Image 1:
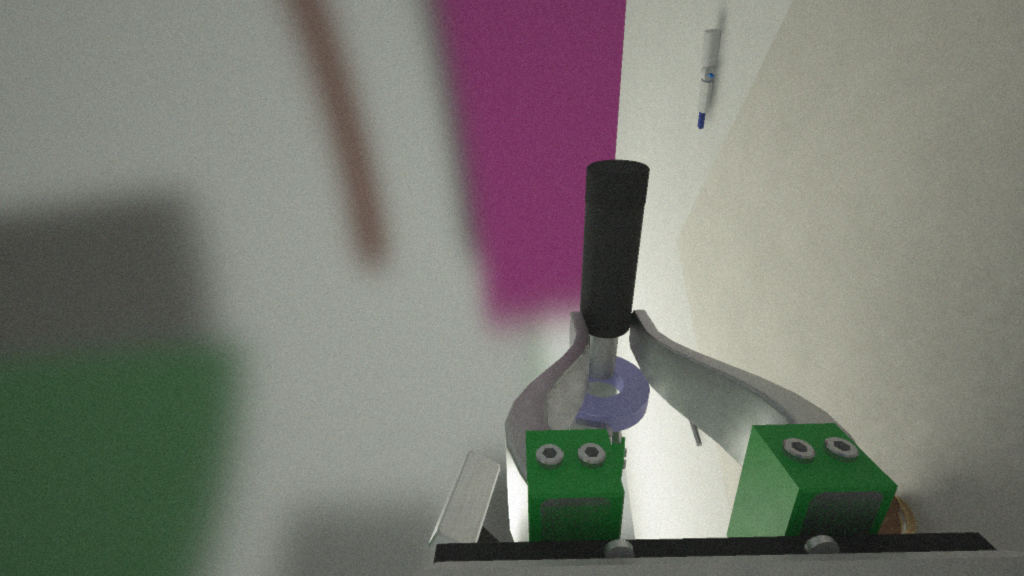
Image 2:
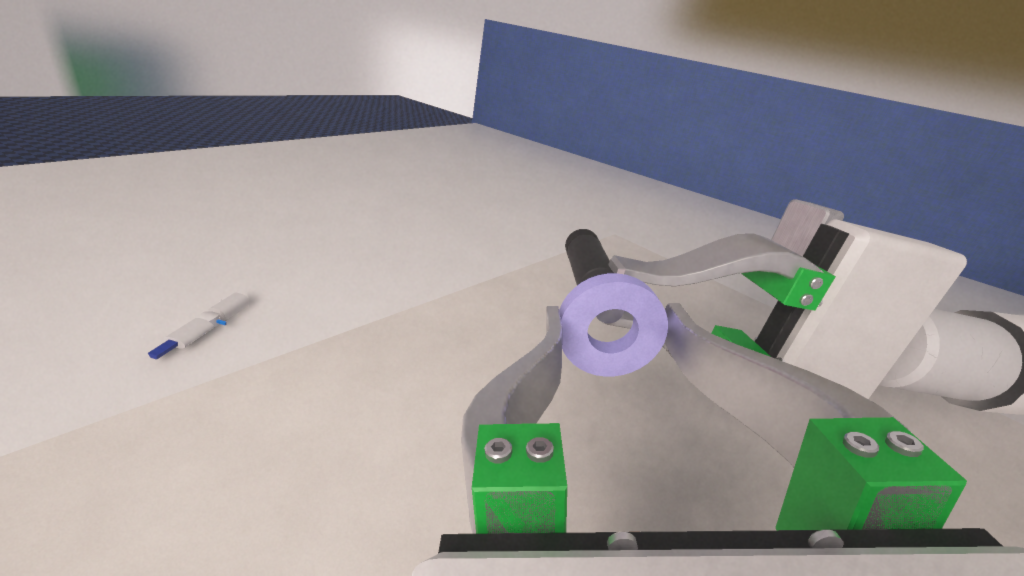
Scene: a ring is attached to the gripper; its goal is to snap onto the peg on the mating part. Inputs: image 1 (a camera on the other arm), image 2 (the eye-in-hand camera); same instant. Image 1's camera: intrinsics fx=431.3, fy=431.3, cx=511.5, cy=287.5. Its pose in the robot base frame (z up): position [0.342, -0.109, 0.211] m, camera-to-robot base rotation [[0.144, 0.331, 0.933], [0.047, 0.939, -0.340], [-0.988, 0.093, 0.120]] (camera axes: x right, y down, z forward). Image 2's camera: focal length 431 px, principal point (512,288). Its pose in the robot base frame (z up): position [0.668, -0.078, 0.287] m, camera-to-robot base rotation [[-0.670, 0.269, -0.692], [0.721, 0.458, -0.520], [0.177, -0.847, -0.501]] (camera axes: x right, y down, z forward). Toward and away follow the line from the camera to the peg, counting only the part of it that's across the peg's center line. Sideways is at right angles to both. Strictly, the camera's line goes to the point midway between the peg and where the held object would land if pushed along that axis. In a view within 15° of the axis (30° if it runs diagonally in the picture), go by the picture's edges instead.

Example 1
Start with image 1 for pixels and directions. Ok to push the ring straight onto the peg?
Yes. It's lined up and straight, so slide it straight on.

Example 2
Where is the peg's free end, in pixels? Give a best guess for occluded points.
(600,370)

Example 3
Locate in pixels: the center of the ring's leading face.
(600,381)

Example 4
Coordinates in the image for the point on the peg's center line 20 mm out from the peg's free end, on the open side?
(597,406)

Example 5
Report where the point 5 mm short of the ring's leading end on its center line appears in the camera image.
(599,390)

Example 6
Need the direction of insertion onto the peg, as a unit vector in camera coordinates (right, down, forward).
[-0.03, -0.87, -0.49]

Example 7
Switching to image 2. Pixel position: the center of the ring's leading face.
(608,320)

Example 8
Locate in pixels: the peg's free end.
(609,310)

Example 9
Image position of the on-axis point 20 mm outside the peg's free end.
(620,336)

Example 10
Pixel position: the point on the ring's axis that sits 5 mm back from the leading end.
(611,327)

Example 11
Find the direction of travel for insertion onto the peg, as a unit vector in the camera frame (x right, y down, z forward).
[0.01, -0.41, 0.91]

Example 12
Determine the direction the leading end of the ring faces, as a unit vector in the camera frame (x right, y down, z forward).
[0.01, -0.41, 0.91]

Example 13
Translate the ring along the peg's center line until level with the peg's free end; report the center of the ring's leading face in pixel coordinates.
(605,312)

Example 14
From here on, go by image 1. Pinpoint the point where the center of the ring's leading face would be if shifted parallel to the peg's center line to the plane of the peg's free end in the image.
(601,367)

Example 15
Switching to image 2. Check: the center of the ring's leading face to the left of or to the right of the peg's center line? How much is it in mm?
1.8 mm left

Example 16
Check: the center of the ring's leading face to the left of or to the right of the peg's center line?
left
